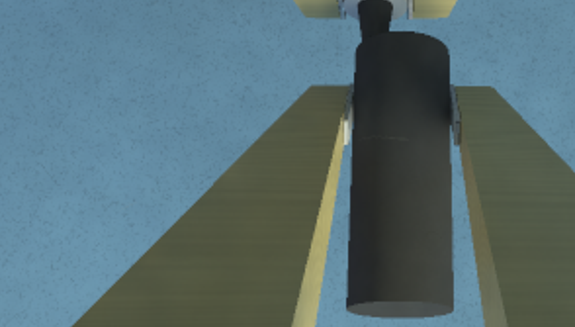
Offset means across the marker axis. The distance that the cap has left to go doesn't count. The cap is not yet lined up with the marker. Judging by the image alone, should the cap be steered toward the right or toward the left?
Toward the left
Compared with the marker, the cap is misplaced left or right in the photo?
Right
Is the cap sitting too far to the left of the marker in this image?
No
